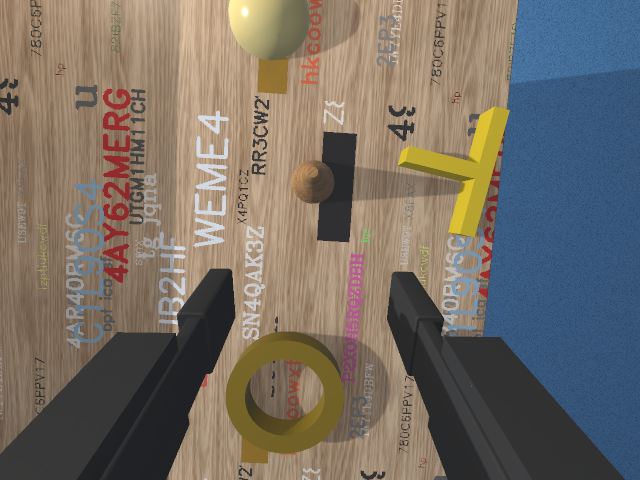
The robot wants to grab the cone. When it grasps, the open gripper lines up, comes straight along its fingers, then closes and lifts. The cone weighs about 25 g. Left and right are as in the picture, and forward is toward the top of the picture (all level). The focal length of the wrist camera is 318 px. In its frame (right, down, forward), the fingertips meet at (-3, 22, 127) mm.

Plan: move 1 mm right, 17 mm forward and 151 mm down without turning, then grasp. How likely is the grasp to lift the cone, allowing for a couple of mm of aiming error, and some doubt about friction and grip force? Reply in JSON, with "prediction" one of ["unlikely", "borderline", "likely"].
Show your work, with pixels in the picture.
Open fingertips: (278, 231) and (349, 232)
Their height above the table: 37 mm
Way in: clear.
Between the pads: nothing. They close 28 mm to the side of it.
Answer: {"prediction": "unlikely"}

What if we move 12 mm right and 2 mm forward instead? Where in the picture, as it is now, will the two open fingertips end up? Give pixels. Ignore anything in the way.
(263, 288) and (417, 291)

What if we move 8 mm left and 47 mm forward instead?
(211, 173) and (371, 177)
